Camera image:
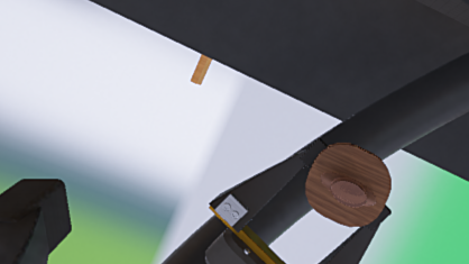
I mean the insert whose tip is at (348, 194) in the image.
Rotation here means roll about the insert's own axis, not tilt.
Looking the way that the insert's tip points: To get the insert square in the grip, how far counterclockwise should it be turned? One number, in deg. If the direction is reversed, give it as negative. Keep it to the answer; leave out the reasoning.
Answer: 19
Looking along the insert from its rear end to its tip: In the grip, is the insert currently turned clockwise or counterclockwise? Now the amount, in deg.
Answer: Clockwise, 19°
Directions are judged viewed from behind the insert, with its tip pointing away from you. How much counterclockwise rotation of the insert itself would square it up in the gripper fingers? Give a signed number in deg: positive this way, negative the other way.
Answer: 19
